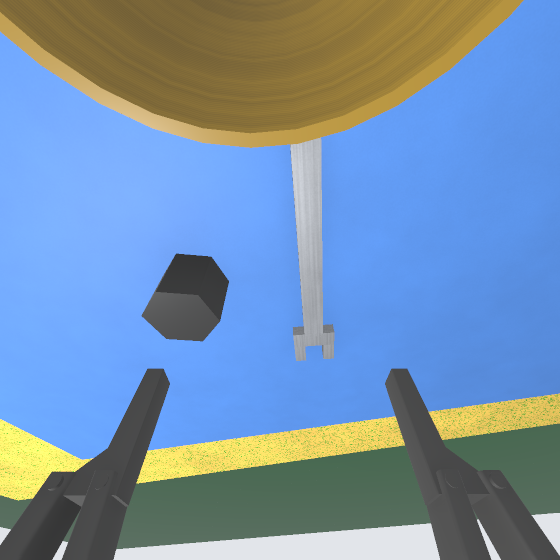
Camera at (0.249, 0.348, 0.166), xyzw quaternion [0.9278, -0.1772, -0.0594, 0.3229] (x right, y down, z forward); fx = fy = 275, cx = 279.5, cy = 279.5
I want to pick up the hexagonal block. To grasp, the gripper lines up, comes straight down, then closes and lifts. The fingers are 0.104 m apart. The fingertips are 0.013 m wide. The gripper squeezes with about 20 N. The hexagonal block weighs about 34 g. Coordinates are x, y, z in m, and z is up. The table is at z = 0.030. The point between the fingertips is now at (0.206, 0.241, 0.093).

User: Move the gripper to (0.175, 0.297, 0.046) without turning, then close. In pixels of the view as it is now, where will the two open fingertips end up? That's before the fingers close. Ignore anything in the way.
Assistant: (77, 249) and (282, 249)

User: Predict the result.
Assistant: The fingers miss it, and close on air.
